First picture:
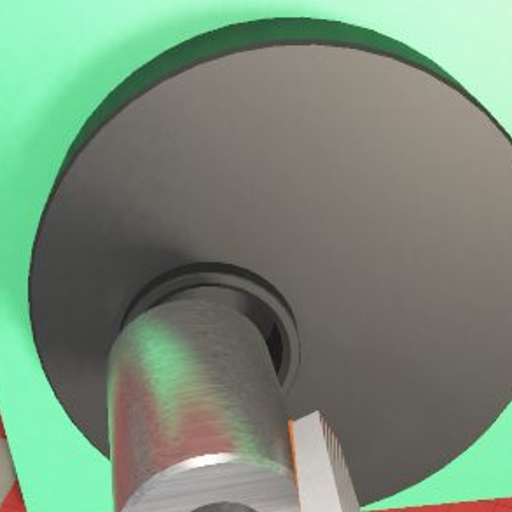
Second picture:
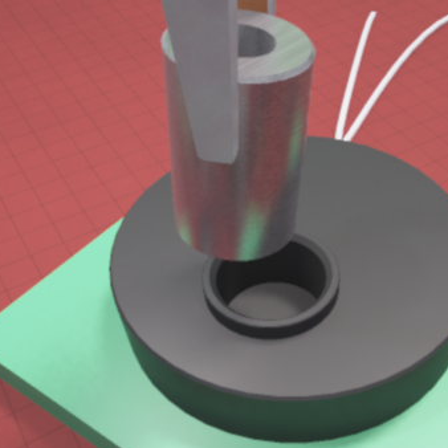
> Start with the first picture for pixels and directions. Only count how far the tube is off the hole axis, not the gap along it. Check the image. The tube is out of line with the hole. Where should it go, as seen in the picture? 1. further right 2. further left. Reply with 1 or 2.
1
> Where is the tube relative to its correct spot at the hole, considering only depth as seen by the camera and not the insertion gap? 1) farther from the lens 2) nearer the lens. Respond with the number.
2
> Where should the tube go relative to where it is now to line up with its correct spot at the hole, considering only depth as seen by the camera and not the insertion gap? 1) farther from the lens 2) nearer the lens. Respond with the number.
1
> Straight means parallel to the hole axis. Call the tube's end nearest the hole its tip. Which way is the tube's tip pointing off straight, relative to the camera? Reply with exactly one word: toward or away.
toward
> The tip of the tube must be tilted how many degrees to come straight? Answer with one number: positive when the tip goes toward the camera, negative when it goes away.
-3°
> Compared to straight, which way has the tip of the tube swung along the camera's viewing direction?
Toward the camera
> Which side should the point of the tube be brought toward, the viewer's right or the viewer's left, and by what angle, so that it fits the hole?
The viewer's right, 6°
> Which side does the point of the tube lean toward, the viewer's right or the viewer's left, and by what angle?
The viewer's left, 6°
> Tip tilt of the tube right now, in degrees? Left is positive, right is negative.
+6°
